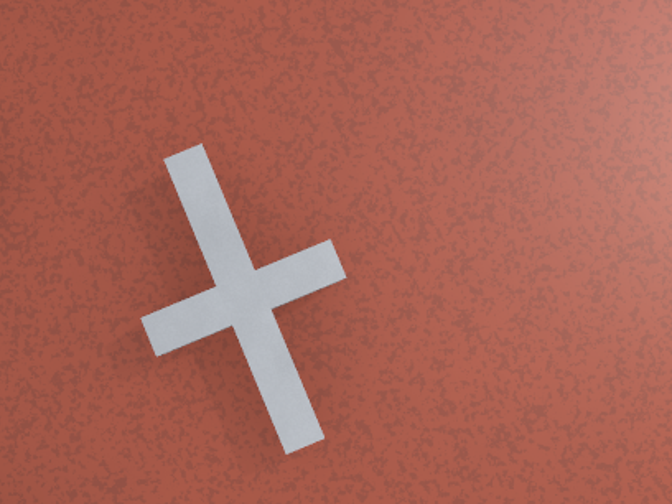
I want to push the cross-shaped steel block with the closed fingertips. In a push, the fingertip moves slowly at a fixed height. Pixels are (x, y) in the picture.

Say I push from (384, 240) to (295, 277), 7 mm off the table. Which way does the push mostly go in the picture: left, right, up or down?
left

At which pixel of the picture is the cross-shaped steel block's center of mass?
(243, 298)

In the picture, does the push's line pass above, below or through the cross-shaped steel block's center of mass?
Through it

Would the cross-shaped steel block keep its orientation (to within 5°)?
Yes
